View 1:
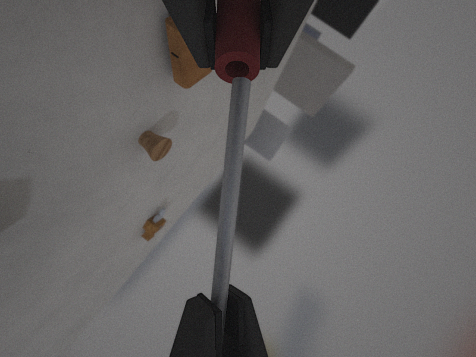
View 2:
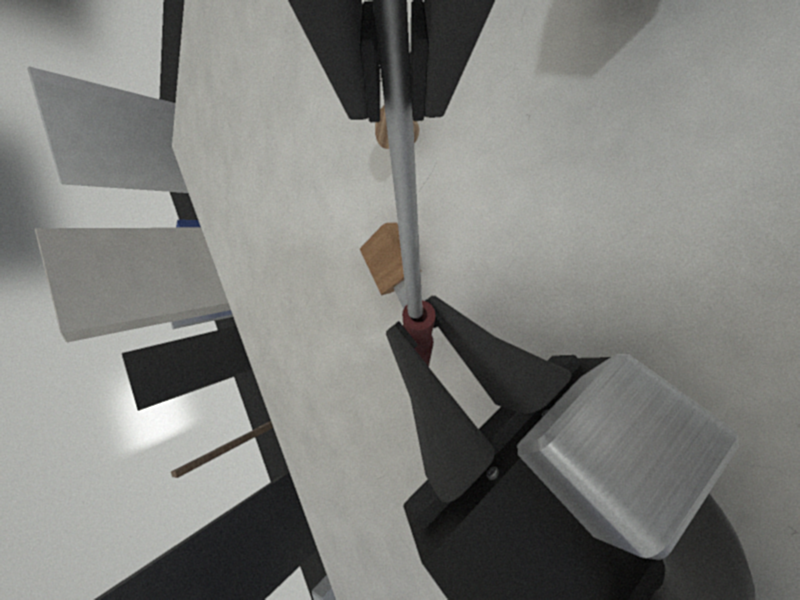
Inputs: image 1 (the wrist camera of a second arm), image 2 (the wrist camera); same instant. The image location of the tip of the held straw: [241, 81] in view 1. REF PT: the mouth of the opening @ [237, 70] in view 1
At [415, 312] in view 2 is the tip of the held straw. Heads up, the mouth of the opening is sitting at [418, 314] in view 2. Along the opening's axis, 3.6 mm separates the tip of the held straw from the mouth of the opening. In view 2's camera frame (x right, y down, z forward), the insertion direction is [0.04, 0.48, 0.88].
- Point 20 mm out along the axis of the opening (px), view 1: [235, 129]
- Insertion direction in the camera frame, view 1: [0.02, -1.00, 0.09]
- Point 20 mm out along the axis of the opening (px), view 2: [419, 292]
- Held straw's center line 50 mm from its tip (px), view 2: [407, 210]
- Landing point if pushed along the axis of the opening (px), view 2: [415, 315]
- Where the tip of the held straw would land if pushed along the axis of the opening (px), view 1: [241, 71]
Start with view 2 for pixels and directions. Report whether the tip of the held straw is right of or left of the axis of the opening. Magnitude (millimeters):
Left, 1.5 mm
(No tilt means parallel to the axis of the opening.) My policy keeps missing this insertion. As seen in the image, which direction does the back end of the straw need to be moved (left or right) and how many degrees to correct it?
Right, 4 degrees
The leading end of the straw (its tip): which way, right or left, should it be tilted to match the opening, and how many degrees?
Left, 4°
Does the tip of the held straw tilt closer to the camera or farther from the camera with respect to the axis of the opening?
Closer
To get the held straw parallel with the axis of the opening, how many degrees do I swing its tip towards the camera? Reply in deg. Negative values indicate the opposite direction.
-11
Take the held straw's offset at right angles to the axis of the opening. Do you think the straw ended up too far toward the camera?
Yes
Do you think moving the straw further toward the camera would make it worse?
Yes
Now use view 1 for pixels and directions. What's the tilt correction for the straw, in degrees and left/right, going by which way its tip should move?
5° left
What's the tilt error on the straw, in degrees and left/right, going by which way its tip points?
5° right
